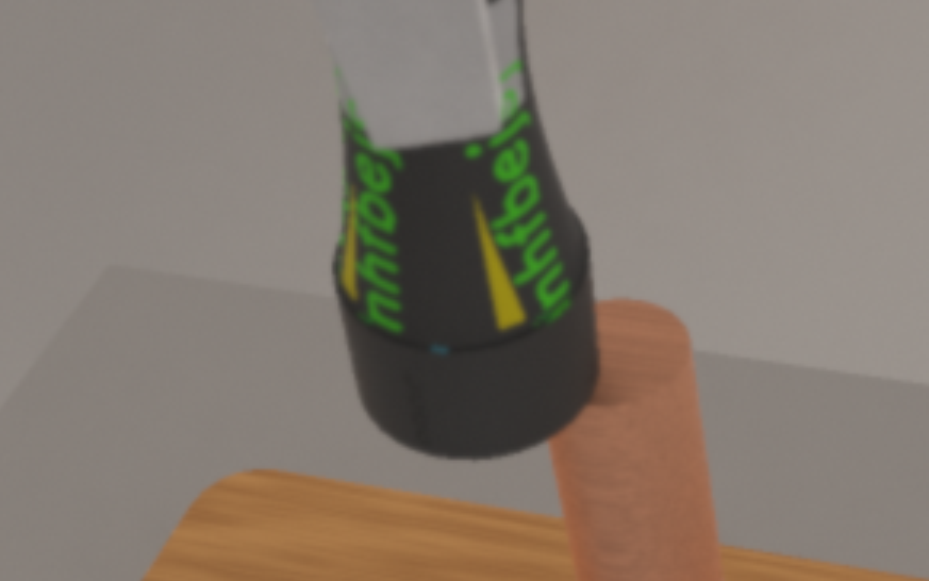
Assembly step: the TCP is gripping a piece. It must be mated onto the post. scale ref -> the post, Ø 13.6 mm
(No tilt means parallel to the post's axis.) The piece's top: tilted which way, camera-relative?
Toward the camera.
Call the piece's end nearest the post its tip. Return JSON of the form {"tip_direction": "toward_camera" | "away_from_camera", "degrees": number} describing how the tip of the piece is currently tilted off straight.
{"tip_direction": "away_from_camera", "degrees": 6}
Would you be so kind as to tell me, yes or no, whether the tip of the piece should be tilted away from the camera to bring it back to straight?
No
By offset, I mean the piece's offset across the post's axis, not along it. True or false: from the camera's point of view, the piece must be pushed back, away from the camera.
True
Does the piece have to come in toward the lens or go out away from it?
out
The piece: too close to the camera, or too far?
Too close
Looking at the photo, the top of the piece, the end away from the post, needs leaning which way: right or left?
left
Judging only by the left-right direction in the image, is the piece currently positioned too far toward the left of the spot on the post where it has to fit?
Yes
